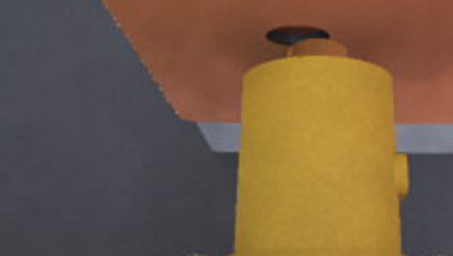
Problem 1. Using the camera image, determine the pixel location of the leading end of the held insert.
(317, 48)
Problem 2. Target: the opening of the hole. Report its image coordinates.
(297, 36)
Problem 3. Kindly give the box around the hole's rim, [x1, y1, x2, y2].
[268, 26, 326, 45]
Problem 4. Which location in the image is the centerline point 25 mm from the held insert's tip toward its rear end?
(317, 222)
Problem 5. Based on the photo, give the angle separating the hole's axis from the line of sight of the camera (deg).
71°
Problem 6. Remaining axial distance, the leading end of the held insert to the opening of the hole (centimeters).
0.2 cm
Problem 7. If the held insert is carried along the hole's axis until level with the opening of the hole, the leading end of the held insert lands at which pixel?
(317, 36)
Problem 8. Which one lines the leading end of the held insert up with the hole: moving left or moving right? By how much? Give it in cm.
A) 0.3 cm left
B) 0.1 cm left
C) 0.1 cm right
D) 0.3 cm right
A
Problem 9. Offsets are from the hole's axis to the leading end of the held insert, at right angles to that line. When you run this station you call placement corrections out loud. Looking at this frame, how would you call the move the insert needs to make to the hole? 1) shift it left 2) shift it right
1
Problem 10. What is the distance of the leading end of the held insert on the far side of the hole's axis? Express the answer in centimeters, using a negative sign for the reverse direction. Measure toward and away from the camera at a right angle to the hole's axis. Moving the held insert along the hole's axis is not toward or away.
0.0
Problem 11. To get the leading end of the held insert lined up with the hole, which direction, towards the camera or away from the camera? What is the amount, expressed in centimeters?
0.0 cm
